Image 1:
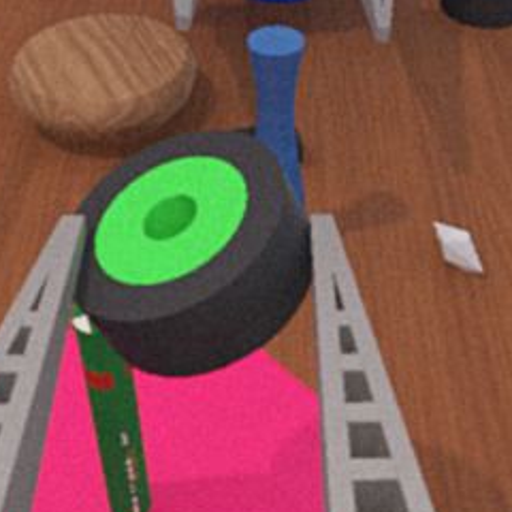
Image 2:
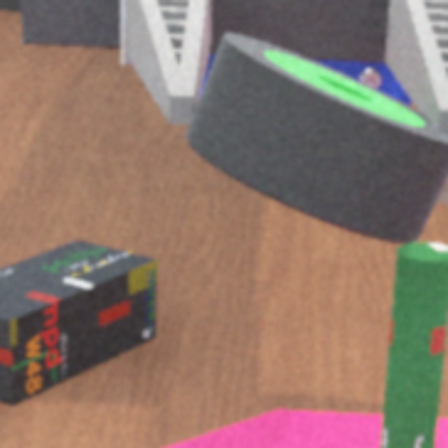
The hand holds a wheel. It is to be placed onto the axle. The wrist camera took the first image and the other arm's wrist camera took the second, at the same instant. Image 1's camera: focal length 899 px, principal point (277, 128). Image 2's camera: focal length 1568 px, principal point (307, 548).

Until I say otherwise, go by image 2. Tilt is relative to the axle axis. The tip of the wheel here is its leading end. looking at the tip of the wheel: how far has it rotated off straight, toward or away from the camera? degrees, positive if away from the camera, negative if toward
-6°
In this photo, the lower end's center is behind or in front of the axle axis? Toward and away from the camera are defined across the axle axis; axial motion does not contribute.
in front
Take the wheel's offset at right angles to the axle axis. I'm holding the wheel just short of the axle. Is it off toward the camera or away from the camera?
It's off toward the camera.
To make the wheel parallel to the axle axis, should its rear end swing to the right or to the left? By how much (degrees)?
left, 20 degrees
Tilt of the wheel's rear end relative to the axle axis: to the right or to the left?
right
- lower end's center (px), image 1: (209, 278)
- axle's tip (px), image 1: (98, 312)
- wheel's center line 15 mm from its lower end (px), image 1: (175, 226)
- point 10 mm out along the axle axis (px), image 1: (92, 275)
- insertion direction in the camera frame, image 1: [0.00, 0.80, 0.60]
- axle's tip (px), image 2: (426, 251)
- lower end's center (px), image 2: (302, 189)
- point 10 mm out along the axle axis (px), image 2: (431, 192)
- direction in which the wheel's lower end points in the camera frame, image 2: [-0.40, 0.85, 0.36]
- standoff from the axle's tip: 9.4 mm
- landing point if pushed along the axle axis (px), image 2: (299, 244)
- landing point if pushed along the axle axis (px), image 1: (211, 313)
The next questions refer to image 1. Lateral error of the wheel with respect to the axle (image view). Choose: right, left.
Right
